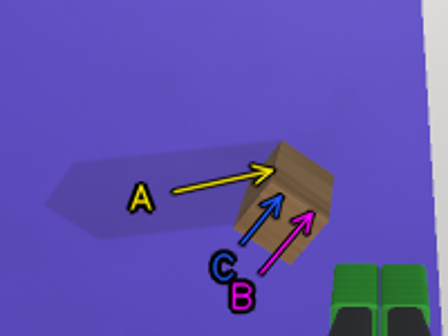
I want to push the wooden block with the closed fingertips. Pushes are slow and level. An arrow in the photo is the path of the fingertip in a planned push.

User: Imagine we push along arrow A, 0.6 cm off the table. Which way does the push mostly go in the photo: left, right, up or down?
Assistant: right

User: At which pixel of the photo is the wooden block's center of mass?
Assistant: (286, 200)

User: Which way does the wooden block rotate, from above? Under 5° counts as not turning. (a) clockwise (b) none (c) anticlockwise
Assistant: a
